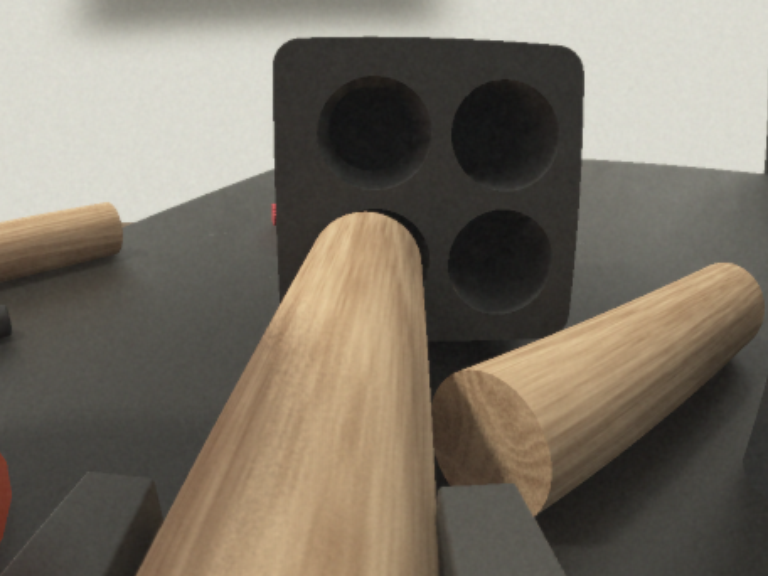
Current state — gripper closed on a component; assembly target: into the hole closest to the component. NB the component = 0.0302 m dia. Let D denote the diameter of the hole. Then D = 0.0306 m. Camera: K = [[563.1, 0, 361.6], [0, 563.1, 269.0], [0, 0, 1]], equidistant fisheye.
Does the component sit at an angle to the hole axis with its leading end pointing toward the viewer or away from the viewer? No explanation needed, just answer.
Toward

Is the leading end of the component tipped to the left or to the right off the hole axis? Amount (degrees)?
Right, 5 deg
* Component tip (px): (365, 266)
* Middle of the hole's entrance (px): (374, 263)
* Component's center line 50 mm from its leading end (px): (347, 349)
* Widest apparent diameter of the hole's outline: 111 px
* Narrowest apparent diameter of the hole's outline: 106 px
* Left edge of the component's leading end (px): (311, 267)
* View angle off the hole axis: 15 deg
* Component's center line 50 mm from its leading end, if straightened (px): (367, 336)
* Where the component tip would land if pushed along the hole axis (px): (365, 263)
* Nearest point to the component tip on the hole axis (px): (375, 266)
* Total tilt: 5 deg
